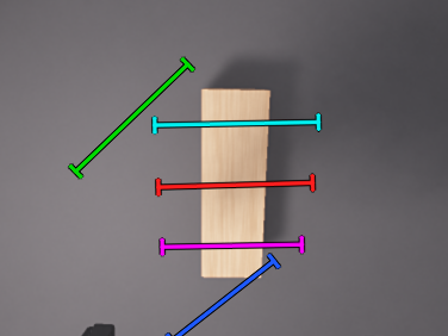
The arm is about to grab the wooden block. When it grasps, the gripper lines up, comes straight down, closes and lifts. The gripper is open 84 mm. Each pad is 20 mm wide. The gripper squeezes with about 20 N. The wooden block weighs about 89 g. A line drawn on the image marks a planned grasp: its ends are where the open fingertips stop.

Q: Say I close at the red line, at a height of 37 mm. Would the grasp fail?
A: No
